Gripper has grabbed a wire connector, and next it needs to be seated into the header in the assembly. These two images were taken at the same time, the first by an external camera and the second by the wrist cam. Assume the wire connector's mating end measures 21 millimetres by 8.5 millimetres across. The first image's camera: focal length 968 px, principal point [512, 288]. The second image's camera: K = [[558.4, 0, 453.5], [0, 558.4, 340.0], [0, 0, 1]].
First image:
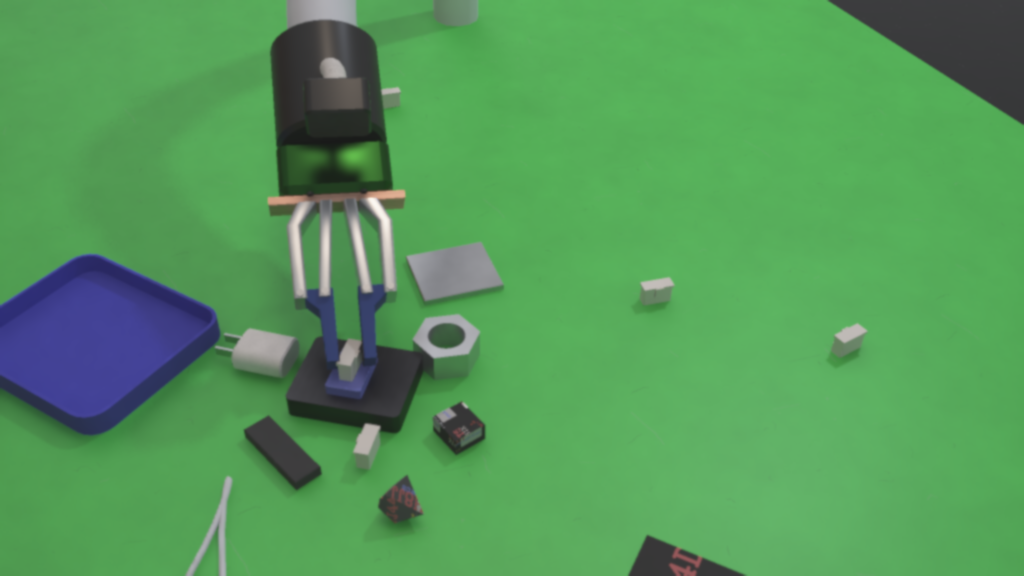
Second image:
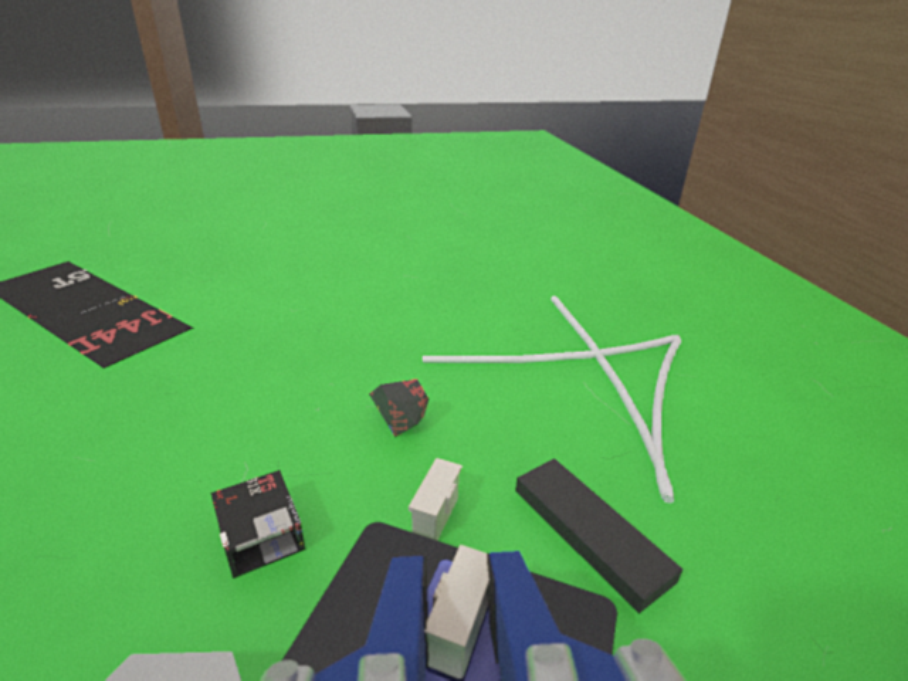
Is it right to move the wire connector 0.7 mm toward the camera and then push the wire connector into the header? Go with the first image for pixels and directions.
No. That move goes the wrong way. Move the wire connector 0.7 mm away from the camera. Then slide it straight in.
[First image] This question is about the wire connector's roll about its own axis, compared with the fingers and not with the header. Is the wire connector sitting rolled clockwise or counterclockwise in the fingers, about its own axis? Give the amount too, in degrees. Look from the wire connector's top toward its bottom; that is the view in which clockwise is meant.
Clockwise, 23 deg
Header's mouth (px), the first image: [351, 368]
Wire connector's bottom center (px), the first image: [351, 369]
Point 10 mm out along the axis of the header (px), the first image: [350, 357]
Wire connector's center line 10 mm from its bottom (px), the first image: [350, 357]
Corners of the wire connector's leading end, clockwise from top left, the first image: [350, 356], [363, 358], [352, 382], [339, 379]
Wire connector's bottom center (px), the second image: [460, 629]
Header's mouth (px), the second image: [460, 633]
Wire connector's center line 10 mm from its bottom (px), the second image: [461, 604]
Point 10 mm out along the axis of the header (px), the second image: [461, 608]
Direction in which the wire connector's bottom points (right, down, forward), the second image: [-0.03, 0.85, 0.53]
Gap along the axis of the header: 0.3 mm
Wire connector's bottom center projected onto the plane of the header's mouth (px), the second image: [460, 630]
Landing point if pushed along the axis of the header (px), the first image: [351, 369]
